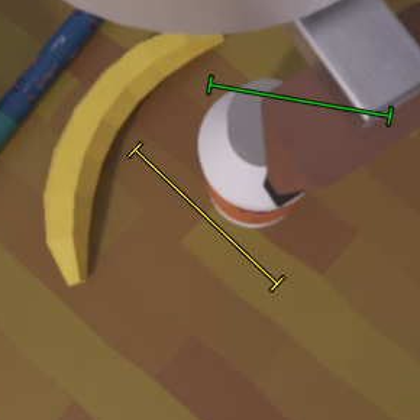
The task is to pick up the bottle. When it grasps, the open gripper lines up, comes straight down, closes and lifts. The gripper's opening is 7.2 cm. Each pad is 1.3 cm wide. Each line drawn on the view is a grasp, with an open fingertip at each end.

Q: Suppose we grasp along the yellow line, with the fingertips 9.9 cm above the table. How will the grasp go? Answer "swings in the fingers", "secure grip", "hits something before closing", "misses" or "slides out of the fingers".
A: misses
